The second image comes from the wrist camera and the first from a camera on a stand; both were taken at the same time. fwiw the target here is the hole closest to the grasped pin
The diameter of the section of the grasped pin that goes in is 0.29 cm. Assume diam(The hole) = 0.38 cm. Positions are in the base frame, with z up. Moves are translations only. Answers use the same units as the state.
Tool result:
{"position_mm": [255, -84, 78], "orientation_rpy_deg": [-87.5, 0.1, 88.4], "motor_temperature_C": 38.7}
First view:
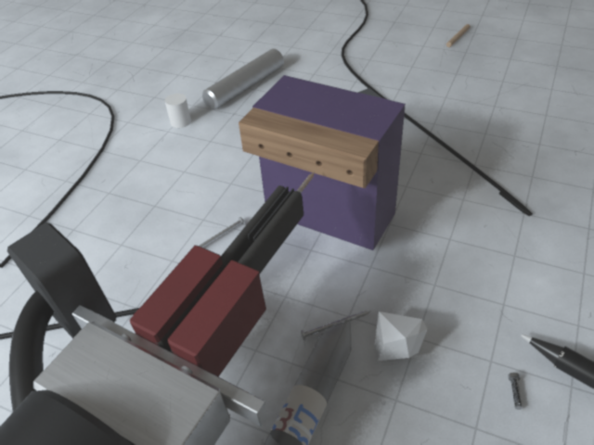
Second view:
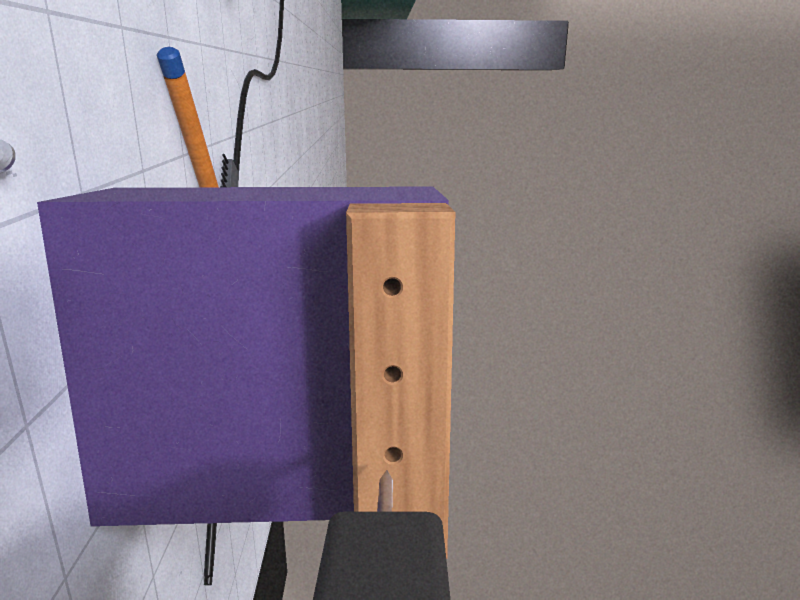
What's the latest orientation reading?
[-87.5, 0.1, 88.4]
